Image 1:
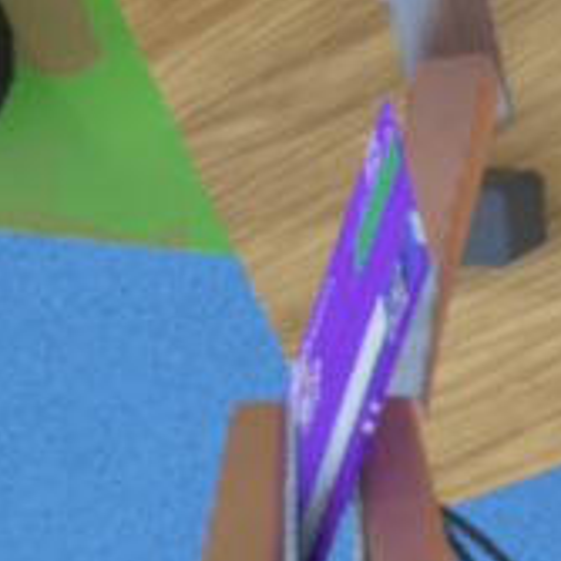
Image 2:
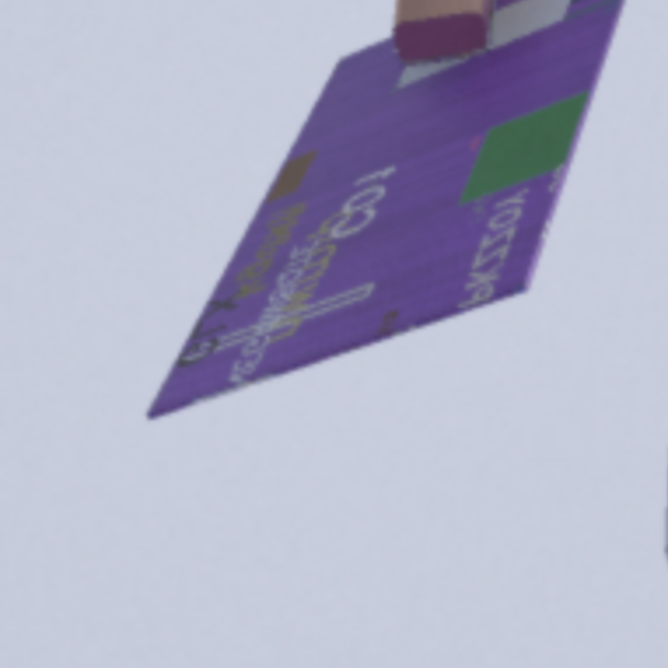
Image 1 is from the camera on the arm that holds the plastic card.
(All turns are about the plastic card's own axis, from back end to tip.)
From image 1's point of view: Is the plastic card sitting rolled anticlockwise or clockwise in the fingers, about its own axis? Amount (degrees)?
20.1° clockwise
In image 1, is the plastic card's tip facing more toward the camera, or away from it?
away
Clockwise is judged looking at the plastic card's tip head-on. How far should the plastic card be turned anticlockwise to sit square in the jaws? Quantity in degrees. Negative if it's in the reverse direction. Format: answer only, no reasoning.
-20.1
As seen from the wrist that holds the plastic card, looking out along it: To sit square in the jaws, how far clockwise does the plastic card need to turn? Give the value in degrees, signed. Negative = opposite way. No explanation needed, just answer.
-20.1
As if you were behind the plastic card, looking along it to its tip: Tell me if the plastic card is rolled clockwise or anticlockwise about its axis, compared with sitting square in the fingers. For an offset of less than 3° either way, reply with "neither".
clockwise
